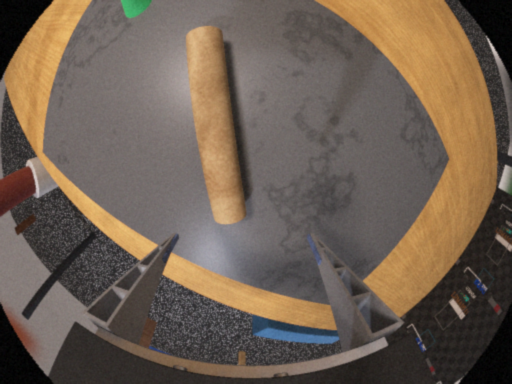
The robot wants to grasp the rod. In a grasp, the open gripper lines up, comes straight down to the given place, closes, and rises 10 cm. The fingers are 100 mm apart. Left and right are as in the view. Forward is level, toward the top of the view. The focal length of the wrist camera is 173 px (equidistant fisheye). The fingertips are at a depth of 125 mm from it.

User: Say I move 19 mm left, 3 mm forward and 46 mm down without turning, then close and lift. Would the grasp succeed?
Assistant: Yes

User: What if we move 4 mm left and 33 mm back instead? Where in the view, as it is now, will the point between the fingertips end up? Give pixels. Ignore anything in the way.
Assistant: (239, 268)

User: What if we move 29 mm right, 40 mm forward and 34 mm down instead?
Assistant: (277, 172)
